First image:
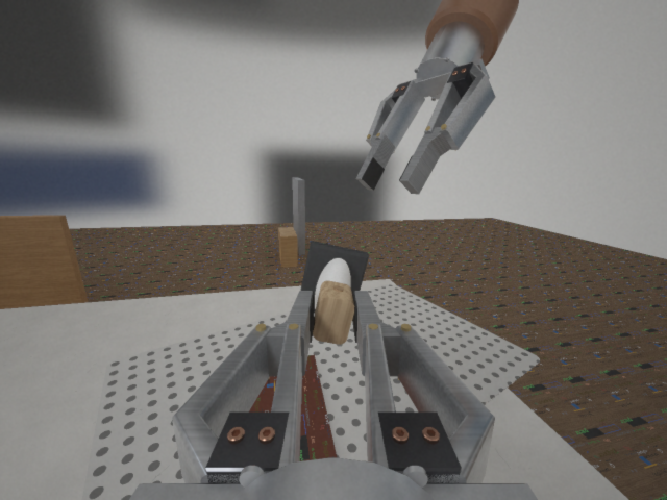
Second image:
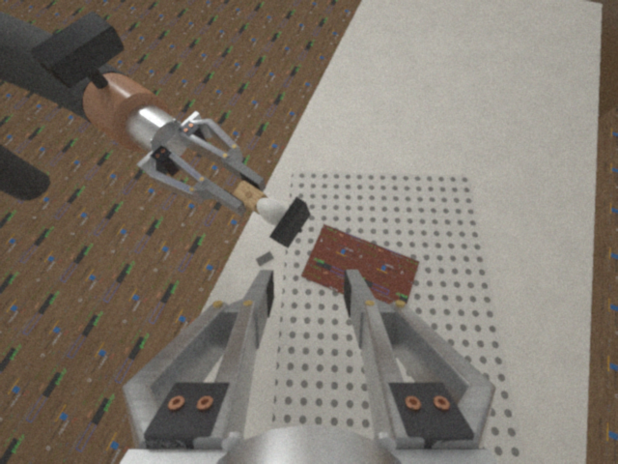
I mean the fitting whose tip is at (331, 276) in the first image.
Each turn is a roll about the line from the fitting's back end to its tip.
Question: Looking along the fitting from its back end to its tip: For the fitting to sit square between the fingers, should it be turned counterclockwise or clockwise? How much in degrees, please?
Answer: counterclockwise, 13°

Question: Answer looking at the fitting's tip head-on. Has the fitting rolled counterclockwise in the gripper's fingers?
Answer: yes

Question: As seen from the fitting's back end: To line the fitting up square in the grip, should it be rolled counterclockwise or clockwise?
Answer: counterclockwise
